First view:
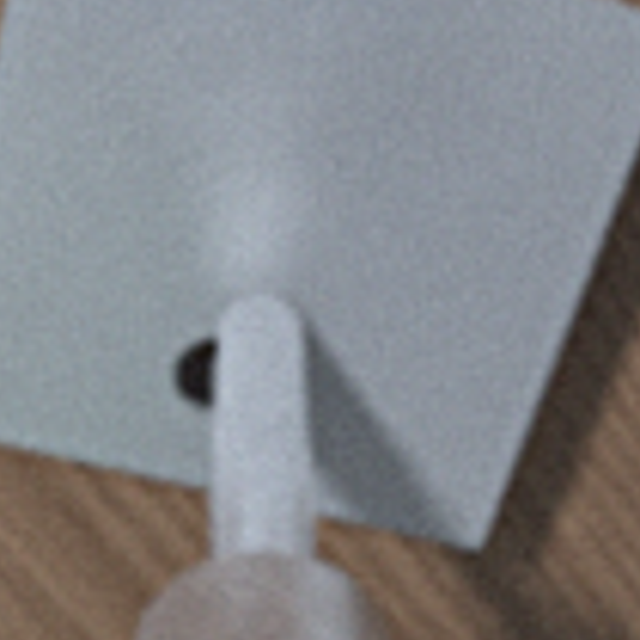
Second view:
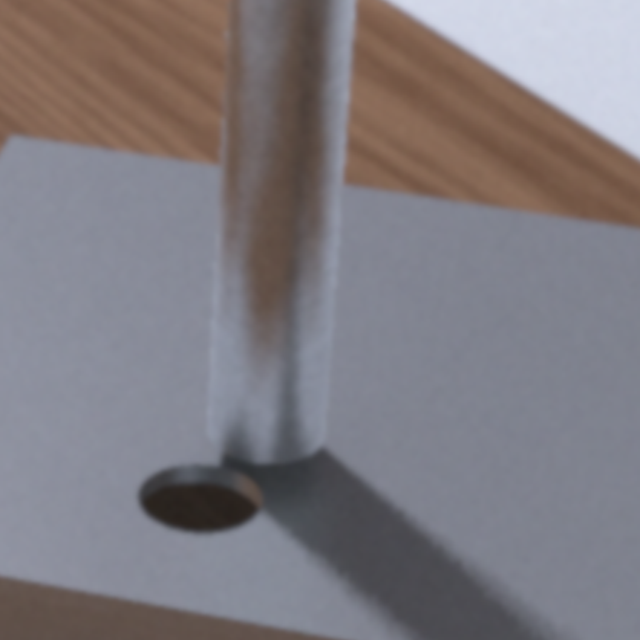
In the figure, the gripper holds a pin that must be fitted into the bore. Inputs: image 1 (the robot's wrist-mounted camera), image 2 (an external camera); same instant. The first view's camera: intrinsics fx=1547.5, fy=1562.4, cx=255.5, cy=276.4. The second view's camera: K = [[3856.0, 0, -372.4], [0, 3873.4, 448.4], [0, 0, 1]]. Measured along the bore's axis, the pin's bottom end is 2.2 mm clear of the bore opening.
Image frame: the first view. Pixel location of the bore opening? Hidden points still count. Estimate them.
(215, 376)

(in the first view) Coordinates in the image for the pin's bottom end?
(261, 333)

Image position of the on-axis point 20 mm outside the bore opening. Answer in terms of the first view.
(210, 469)

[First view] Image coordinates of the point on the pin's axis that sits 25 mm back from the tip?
(261, 450)

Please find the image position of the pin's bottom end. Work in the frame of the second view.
(265, 431)

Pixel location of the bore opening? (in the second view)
(199, 498)

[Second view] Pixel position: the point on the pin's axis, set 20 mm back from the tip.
(278, 223)

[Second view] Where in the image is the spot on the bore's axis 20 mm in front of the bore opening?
(210, 290)

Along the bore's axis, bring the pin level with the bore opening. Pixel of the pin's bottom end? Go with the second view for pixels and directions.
(264, 453)

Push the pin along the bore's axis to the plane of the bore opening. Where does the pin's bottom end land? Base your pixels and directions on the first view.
(261, 324)

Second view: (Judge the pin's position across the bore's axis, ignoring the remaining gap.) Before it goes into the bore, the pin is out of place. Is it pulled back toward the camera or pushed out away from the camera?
Pushed out

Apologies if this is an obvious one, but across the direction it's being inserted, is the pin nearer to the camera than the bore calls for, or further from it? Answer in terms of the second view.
further

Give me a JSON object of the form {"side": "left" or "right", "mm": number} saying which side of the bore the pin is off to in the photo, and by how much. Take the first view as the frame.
{"side": "right", "mm": 5.3}
